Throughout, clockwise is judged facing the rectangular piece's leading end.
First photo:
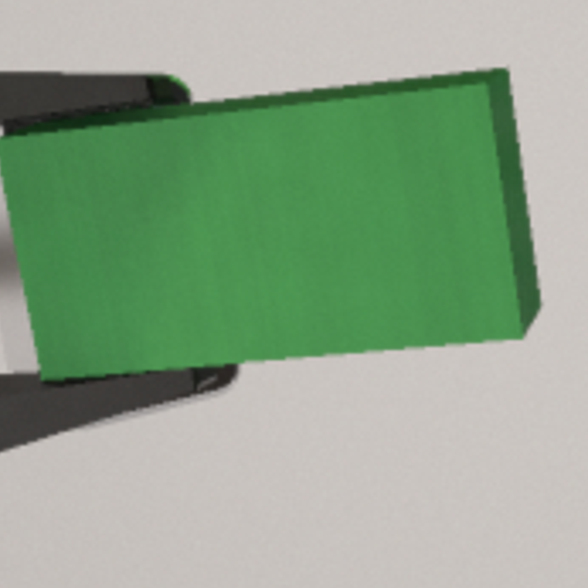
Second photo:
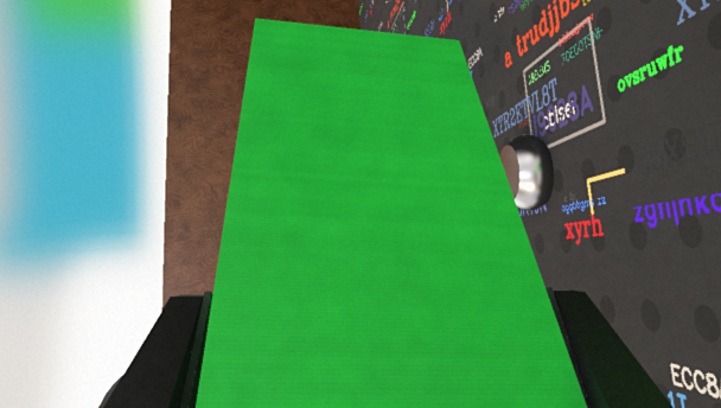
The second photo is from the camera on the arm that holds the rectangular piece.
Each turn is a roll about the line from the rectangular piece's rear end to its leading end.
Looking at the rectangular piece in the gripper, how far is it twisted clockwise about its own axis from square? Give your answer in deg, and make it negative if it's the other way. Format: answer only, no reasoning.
-7.8
